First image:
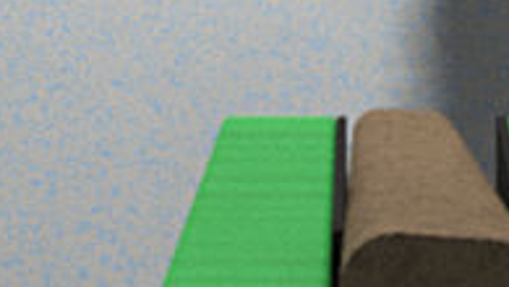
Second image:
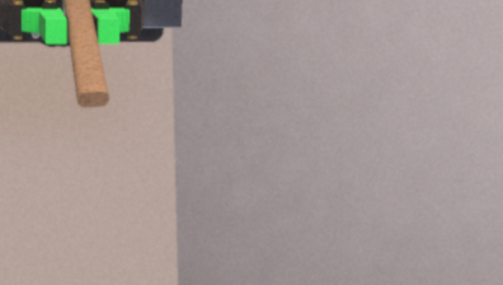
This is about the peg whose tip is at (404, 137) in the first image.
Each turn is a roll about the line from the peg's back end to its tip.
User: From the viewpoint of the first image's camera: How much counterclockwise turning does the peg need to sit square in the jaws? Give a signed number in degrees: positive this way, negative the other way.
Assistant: 4
